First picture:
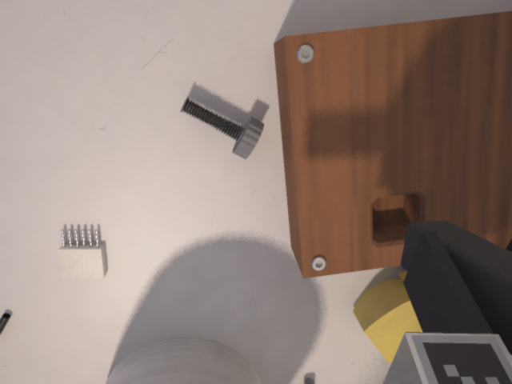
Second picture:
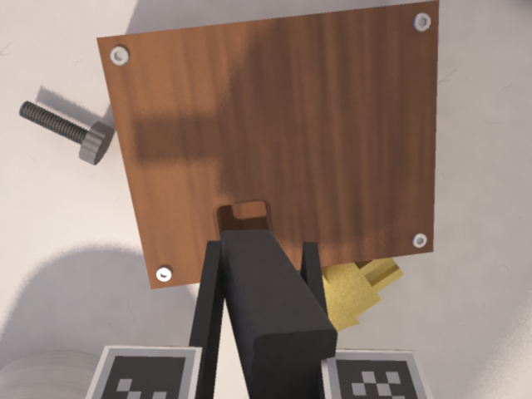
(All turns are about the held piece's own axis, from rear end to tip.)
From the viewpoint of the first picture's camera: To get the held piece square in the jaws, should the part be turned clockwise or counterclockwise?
Counterclockwise
